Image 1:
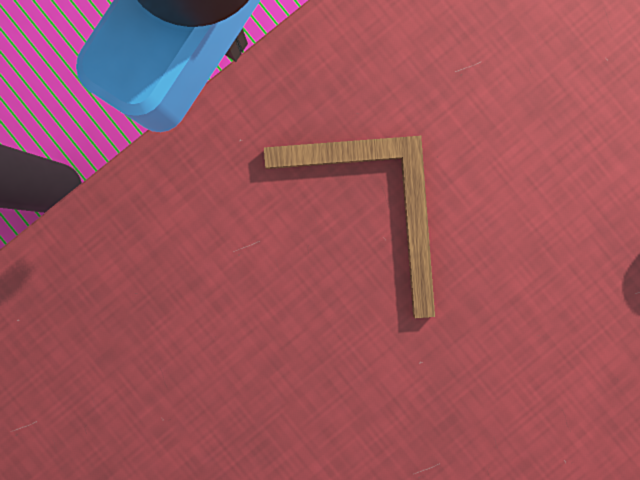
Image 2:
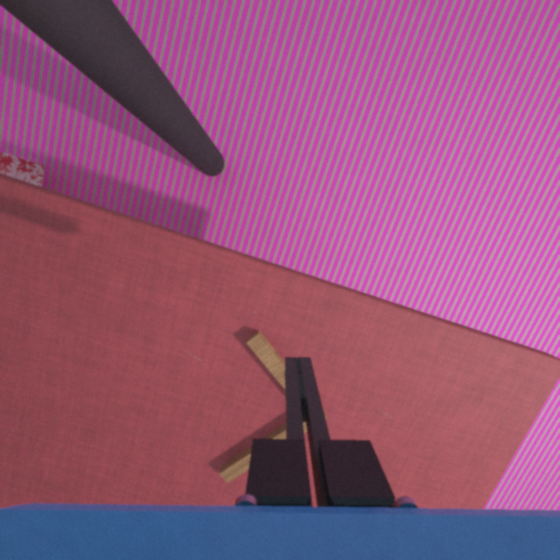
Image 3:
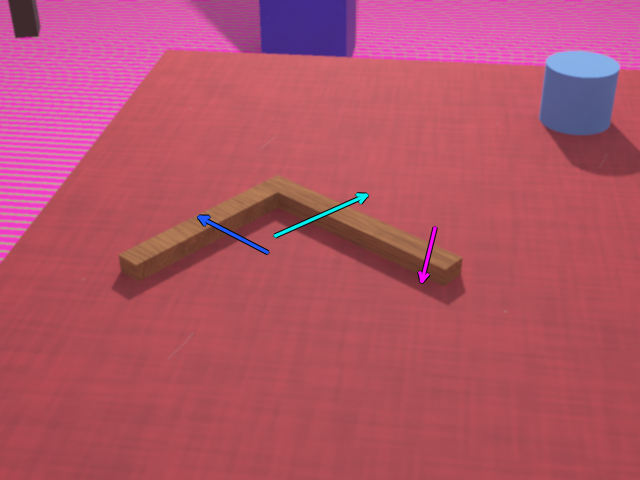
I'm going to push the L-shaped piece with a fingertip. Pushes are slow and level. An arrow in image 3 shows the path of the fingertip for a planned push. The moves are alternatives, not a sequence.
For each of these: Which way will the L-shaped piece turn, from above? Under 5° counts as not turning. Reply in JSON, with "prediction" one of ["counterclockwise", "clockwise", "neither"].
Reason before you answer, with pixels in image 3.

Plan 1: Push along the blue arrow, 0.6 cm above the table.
Center of mass: (289, 227)
Path: (267, 252) to (199, 217)
Looking along the push, its line passes 2.9 cm left of the center of mass.
Pushing on the left turns it clockwise.
Answer: {"prediction": "clockwise"}

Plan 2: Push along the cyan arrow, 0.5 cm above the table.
Center of mass: (289, 227)
Path: (275, 235) to (366, 195)
The line of the push goes through the center of mass.
That leaves almost no lever to turn it.
Answer: {"prediction": "neither"}
